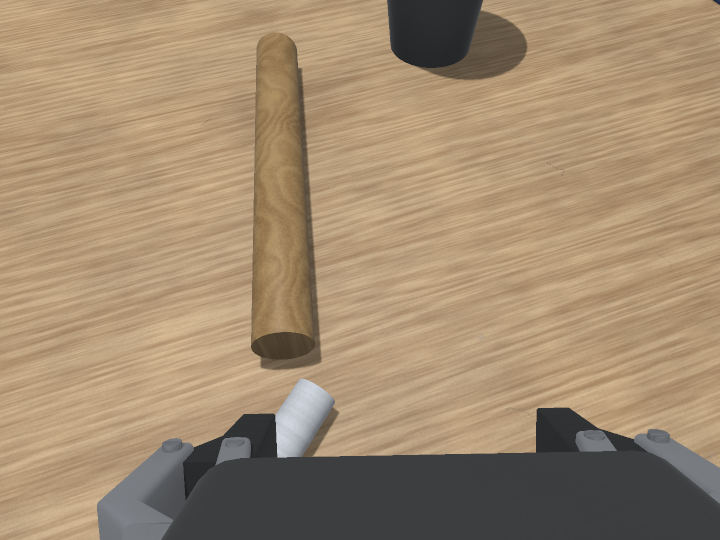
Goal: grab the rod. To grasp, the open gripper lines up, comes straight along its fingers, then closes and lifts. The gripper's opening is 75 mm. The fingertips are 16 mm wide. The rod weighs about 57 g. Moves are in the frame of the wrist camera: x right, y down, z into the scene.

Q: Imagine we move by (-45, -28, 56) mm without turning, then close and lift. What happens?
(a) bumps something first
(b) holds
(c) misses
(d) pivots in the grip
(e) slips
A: b
